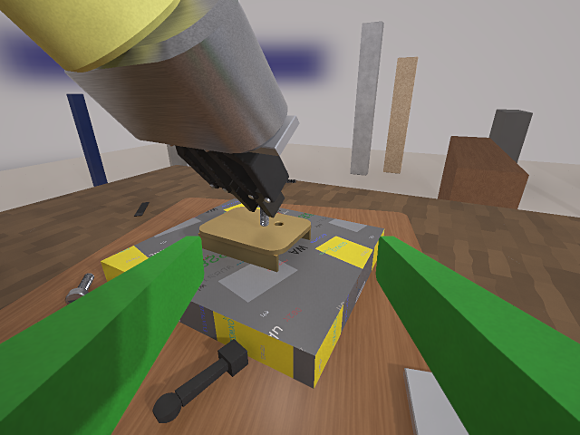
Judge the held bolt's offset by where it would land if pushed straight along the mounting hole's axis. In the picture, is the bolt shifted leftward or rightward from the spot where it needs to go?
It's shifted leftward.
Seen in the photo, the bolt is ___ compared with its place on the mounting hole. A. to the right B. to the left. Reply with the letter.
B
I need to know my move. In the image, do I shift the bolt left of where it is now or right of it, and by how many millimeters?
Right of it, 13.1 mm
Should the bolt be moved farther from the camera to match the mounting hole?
Yes
